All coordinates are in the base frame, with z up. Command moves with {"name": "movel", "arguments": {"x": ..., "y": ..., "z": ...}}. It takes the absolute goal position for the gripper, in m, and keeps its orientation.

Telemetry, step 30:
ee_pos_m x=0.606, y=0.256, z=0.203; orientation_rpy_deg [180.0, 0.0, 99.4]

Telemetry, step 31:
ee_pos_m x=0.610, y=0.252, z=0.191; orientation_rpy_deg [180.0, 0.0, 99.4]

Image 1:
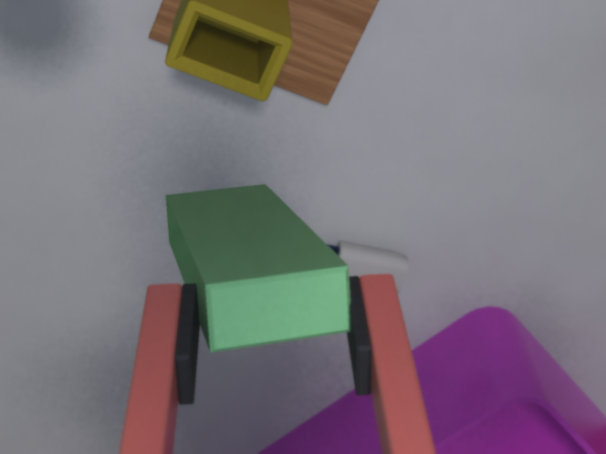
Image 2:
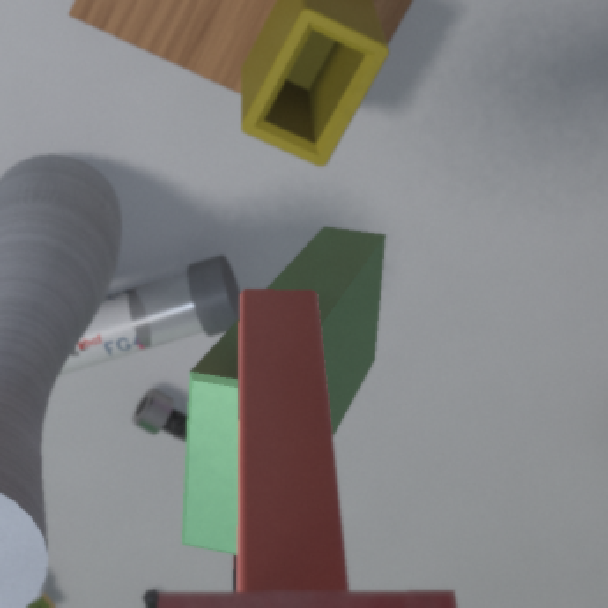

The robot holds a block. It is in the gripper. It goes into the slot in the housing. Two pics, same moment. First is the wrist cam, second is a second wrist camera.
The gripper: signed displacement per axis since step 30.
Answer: x=0.004, y=-0.004, z=-0.012
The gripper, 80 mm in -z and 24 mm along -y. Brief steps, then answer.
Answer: Now at x=0.610, y=0.252, z=0.191
Move by x=0.000, y=-0.024, z=-0.080
x: 0.610 + 0.000 = 0.610
y: 0.252 - 0.024 = 0.228
z: 0.191 - 0.080 = 0.111
Answer: {"name": "movel", "arguments": {"x": 0.610, "y": 0.228, "z": 0.111}}
